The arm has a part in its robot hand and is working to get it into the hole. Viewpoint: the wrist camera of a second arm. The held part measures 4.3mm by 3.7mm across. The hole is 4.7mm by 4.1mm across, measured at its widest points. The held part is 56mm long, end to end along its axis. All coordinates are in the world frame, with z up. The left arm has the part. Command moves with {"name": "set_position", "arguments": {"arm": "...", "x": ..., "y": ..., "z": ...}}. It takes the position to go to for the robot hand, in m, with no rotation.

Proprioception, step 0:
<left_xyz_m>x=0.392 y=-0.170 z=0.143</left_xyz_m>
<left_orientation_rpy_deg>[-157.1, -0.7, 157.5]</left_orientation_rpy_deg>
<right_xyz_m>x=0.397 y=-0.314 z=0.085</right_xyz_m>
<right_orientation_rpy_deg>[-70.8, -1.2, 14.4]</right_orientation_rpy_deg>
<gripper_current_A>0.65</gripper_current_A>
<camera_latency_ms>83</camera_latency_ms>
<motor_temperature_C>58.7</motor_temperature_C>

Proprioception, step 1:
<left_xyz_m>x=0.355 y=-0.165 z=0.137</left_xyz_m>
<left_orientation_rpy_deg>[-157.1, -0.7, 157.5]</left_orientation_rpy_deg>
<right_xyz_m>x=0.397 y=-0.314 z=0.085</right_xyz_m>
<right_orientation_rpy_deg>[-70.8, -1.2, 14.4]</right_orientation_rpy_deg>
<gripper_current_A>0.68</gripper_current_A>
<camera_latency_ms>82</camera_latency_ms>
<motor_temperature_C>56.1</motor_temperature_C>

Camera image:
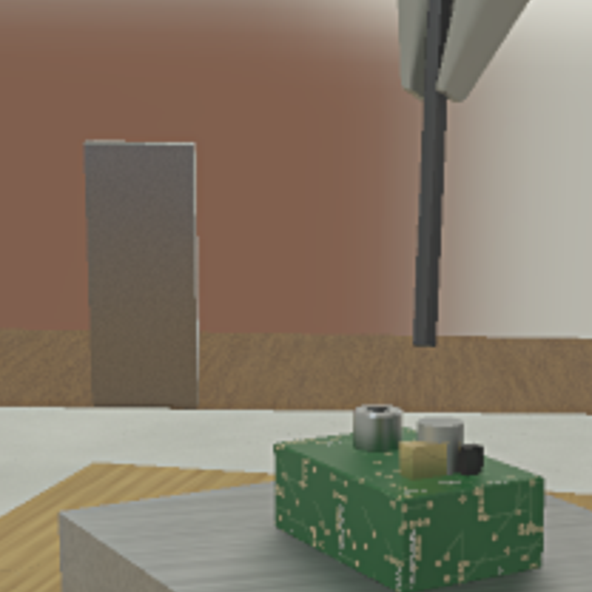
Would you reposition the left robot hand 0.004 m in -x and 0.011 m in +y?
{"name": "set_position", "arguments": {"arm": "left", "x": 0.351, "y": -0.154, "z": 0.137}}
